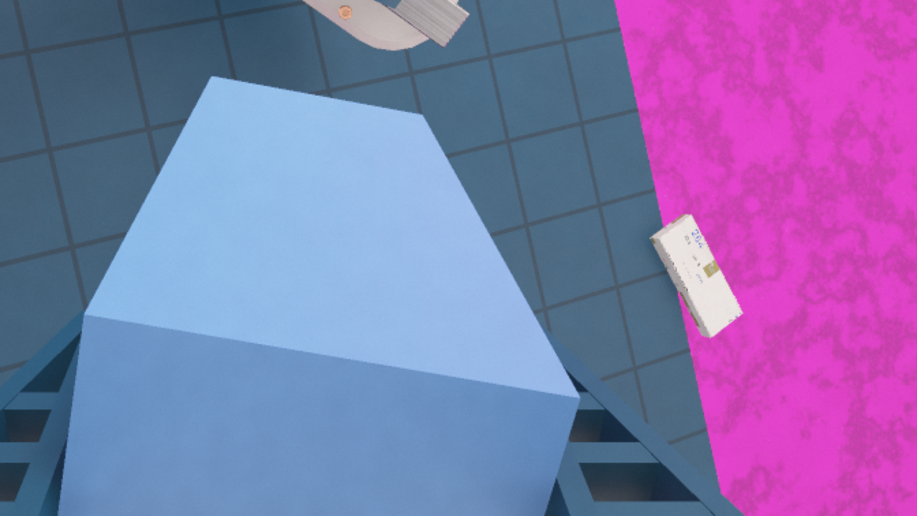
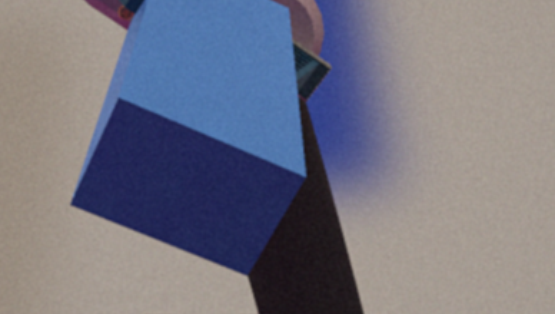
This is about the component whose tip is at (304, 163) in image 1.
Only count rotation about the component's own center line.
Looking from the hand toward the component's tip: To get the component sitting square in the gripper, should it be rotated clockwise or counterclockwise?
Counterclockwise
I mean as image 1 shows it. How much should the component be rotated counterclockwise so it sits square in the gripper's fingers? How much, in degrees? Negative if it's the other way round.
+11
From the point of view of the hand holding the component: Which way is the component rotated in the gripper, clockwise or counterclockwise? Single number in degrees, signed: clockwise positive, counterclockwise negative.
+11
